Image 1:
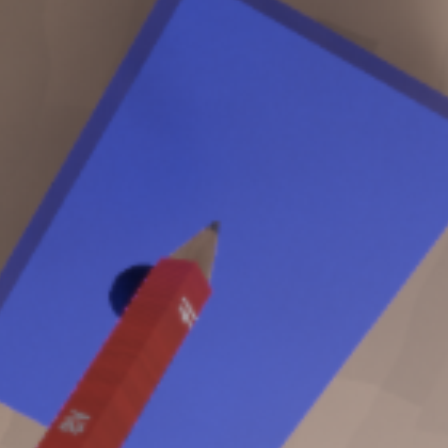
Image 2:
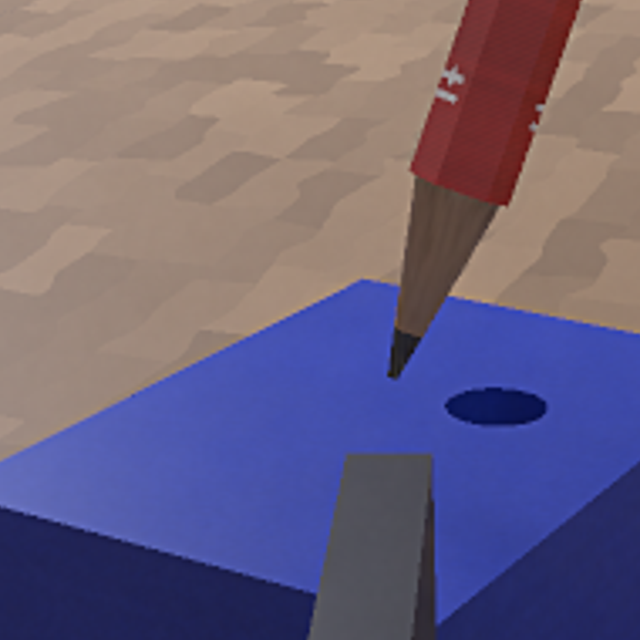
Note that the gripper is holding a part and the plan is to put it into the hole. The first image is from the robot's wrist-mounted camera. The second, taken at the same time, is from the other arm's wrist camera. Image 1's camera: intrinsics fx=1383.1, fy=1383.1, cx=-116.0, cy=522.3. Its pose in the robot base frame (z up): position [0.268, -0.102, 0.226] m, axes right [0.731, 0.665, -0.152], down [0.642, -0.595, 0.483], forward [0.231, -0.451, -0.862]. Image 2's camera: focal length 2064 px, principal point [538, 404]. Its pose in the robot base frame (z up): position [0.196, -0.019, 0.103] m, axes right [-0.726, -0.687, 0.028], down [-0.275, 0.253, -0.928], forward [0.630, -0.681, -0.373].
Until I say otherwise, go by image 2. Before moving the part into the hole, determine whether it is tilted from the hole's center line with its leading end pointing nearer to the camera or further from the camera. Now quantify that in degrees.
nearer, 12°
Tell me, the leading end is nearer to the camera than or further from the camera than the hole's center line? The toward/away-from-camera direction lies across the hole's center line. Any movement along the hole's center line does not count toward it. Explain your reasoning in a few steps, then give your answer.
Image 2: leading end at [392, 377], hole at [496, 406]
Image 1: leading end at [217, 223], hole at [142, 295]
Let g be the gap along the axis, d the offset away from image 2's camera, and s the offset to the right in image 2
s ≈ -9.4 mm
In image 2 it looks 2.3 mm out along the axis: 0.93 g + 0.37 d + 0.01 s = 2.3
In image 1 it looks -9.2 mm out along the axis: 0.34 g + 0.94 d - 0.05 s = -9.2
Solving: g = 7.8 mm, d = -13.1 mm
So: nearer
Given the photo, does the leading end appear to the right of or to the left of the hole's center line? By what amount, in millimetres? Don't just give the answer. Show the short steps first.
Leading end at [392, 377], hole at [496, 406]
Gap along the axis ≈ 7.9 mm
Pushed straight in, it lands at [392, 461]
Its miss has a component of 103.7 px to the left
Scale that way ≈ 11.0 px/mm
Offset = 103.7 / 11.0 = 9.4 mm
So: left, 9.4 mm
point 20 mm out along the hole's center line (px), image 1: [143, 347]
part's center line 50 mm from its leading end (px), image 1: [88, 431]
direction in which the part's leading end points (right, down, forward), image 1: [0.45, -0.61, 0.66]
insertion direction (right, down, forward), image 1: [0.15, -0.48, 0.86]
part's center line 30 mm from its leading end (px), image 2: [508, 46]
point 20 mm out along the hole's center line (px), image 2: [501, 201]
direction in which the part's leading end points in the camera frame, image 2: [-0.34, 0.93, 0.15]
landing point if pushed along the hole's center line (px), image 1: [214, 206]
